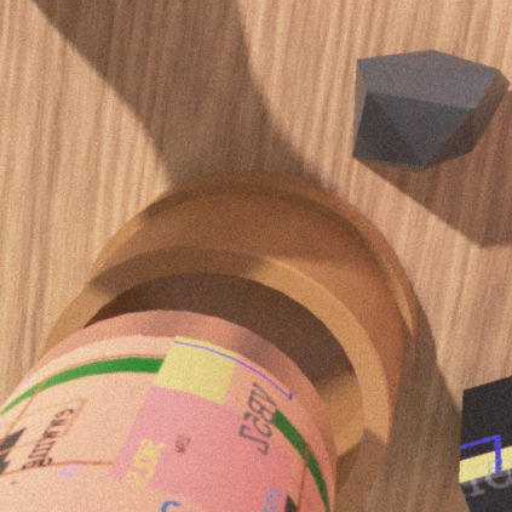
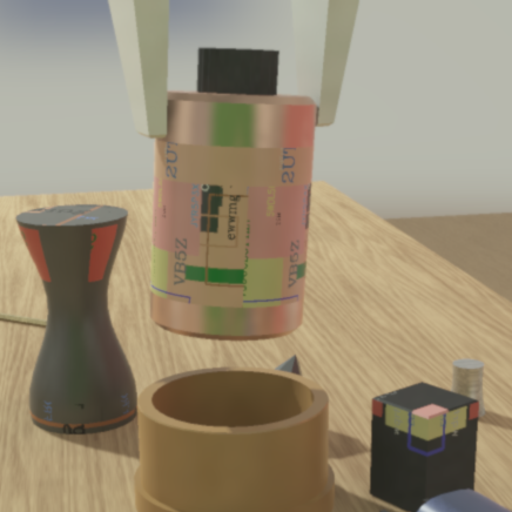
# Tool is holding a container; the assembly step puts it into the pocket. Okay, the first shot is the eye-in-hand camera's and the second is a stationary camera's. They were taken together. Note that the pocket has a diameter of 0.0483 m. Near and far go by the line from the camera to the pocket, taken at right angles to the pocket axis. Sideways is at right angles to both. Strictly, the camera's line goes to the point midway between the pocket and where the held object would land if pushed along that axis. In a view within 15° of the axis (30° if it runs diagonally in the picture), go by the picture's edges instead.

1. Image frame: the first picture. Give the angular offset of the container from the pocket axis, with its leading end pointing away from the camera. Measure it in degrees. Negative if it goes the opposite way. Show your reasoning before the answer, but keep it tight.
If it were straight, the container would be seen about 35° from end-on
It's seen about 31° from end-on
Its rear end leans 35 - 31 = 4° closer to the camera, so its leading end points farther from the camera
Answer: 4
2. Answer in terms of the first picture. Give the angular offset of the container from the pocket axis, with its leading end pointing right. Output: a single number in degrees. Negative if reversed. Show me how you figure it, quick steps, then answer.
Leading end at (173, 457)
10 mm back along its center line: (157, 497)
If it were straight, that would be at (151, 500)
The difference has a component of 4.4 px right
At about 7.83 px/mm, that's 4.4 / 7.83 = 0.6 mm
Its rear end leans asin(0.6 / 10) = 3° that way, so its leading end points left
Answer: -3
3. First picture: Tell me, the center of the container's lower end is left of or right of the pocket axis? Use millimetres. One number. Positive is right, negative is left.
-2.3
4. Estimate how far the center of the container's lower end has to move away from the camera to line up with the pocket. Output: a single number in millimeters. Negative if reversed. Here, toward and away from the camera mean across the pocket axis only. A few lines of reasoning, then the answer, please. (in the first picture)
The first picture: leading end at (173, 457), pocket at (212, 414)
The second picture: leading end at (225, 324), pocket at (232, 396)
Let g be the gap along the axis, d the offset away from the first picture's camera, and s the offset to the right in the first picture
s ≈ -2.3 mm
In the first picture it looks 7.3 mm out along the axis: 0.54 g + 0.84 d + 0.01 s = 7.3
In the second picture it looks 21.6 mm out along the axis: 0.94 g - 0.34 d - 0.04 s = 21.6
Solving: g = 21.1 mm, d = -4.9 mm
Answer: 4.9
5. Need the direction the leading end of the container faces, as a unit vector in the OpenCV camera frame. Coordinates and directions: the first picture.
[-0.08, -0.24, 0.97]
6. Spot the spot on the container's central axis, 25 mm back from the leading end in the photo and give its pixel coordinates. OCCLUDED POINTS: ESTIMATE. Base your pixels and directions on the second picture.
(229, 240)
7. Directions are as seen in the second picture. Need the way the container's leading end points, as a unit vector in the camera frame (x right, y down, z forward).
[-0.04, 0.97, 0.25]
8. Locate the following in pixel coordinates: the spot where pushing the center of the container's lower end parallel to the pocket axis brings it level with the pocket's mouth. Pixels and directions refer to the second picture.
(226, 391)
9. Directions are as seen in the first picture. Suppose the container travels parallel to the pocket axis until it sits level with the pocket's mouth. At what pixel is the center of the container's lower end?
(211, 383)
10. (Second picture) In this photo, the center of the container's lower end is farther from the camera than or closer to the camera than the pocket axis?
Farther
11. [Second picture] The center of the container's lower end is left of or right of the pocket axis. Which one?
Left
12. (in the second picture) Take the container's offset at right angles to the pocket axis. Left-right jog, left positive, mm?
-1.6 mm
